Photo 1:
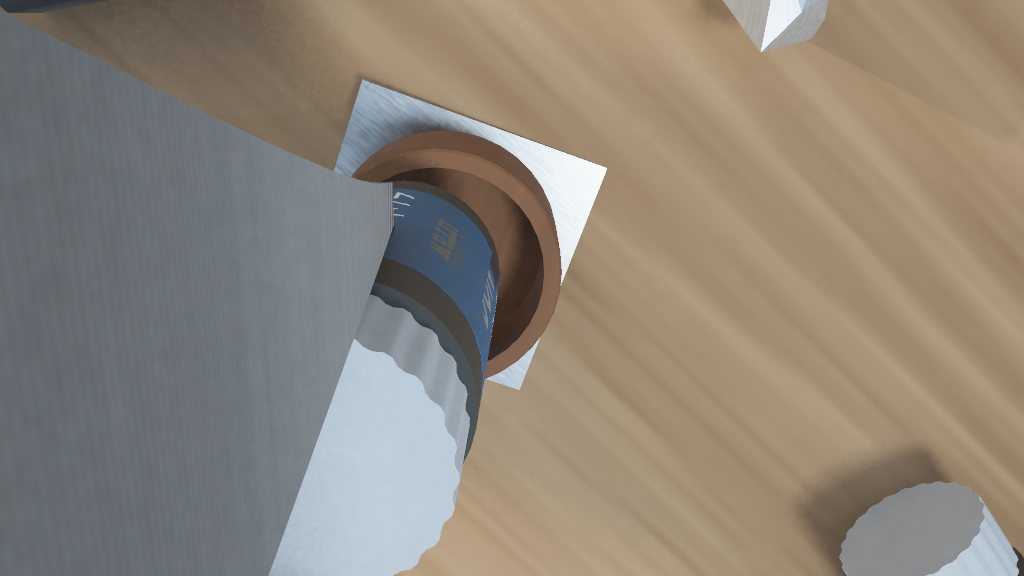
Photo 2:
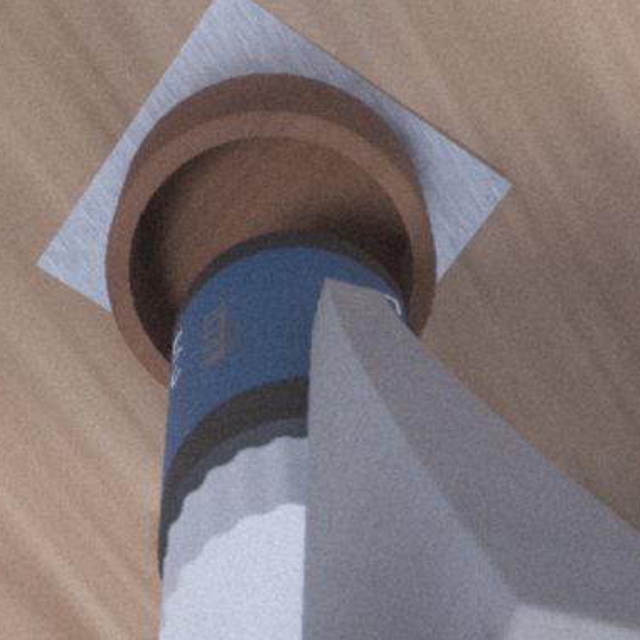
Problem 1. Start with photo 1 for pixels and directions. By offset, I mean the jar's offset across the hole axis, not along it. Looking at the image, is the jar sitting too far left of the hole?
Yes
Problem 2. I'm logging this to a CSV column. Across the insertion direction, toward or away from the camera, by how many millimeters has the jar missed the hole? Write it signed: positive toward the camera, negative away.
2.3
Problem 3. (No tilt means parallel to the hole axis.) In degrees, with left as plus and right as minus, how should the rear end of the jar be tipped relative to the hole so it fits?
-2°
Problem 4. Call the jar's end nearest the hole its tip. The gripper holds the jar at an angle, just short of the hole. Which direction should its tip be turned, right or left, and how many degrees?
Left, 2 degrees
